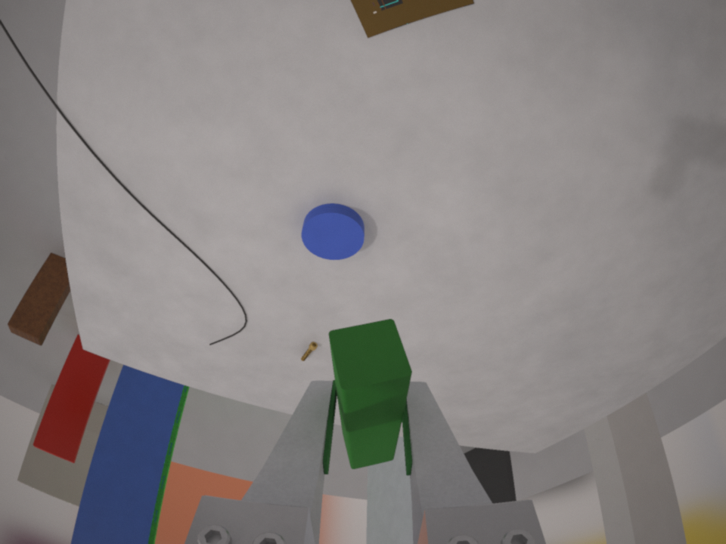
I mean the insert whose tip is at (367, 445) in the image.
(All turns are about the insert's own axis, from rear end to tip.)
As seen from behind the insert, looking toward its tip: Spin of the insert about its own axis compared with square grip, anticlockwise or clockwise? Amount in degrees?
14 deg anticlockwise
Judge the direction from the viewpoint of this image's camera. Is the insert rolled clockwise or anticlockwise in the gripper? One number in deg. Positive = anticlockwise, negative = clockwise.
+14
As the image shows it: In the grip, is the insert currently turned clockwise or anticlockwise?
anticlockwise
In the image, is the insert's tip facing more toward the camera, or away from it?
away
